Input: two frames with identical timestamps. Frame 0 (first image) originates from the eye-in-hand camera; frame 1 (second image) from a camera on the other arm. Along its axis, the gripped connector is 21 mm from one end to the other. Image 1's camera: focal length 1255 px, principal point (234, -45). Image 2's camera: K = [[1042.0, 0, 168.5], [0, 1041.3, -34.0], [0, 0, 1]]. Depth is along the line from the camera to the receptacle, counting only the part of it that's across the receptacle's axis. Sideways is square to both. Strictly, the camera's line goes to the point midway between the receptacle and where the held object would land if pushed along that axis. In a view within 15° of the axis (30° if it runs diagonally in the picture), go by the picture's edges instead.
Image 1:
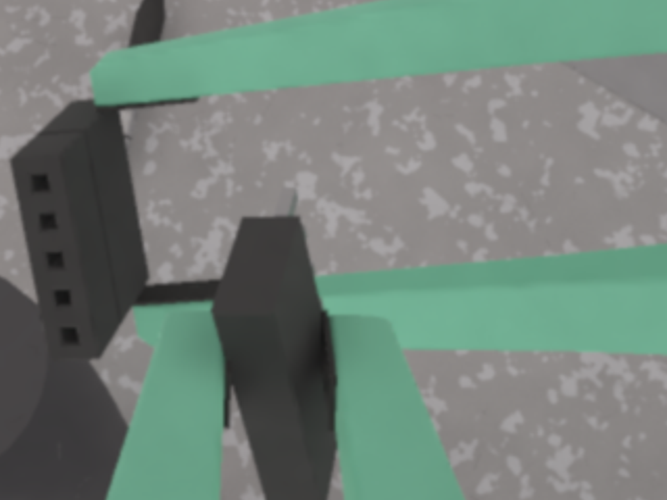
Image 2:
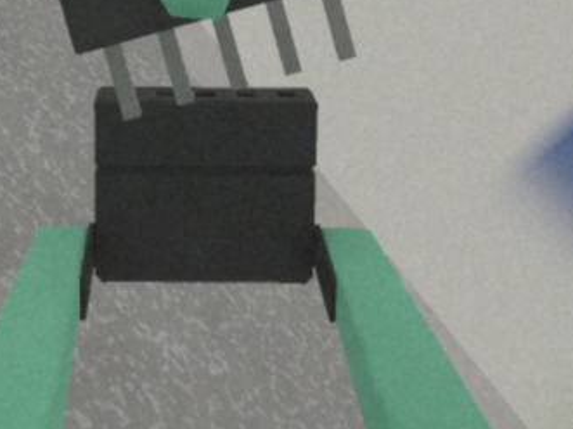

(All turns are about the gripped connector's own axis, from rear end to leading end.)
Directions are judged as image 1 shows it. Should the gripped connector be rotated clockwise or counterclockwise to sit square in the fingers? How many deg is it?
clockwise, 14°
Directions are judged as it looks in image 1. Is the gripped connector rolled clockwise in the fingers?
no
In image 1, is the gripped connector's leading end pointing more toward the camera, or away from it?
away
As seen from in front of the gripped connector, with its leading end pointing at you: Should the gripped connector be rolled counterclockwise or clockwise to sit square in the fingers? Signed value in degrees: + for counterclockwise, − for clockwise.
14
